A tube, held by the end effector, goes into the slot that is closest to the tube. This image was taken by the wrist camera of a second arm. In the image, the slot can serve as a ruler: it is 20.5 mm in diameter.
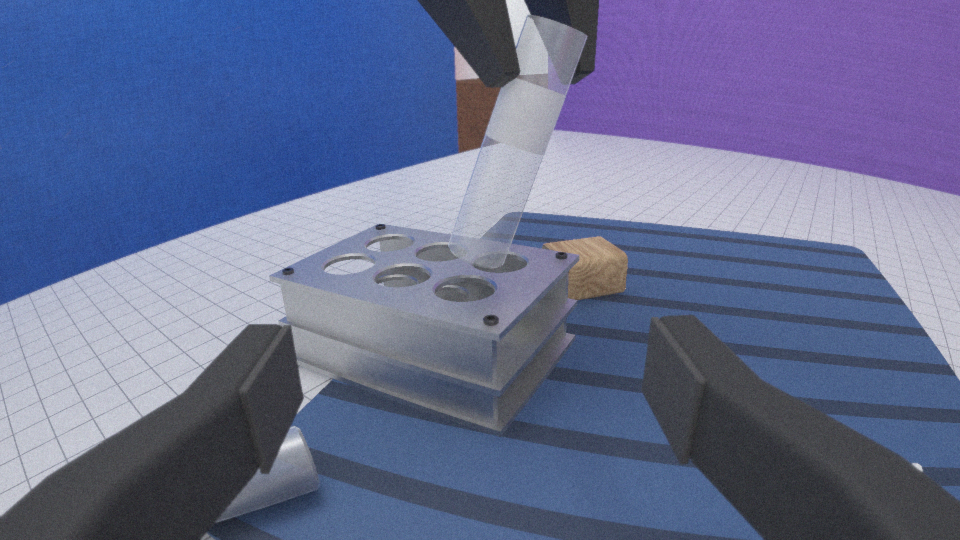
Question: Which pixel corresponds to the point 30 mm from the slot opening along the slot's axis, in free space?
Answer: [461, 201]
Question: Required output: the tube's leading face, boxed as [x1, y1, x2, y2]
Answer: [450, 244, 500, 268]
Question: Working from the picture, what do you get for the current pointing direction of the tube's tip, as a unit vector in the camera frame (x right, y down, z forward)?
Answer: [-0.32, 0.88, 0.35]
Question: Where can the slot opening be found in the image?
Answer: [464, 287]
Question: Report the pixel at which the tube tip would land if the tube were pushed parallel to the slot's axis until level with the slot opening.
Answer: [476, 284]
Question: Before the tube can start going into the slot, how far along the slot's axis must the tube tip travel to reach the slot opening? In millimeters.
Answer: 10.5 mm
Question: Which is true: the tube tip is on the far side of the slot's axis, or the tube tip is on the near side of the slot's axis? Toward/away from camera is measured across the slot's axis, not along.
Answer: Far side
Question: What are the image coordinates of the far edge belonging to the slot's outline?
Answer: [464, 275]
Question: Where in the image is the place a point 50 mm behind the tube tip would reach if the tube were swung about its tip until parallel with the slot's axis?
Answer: [470, 105]
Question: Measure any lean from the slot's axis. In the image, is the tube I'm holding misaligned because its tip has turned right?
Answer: No
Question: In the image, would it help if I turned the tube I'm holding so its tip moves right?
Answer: Yes
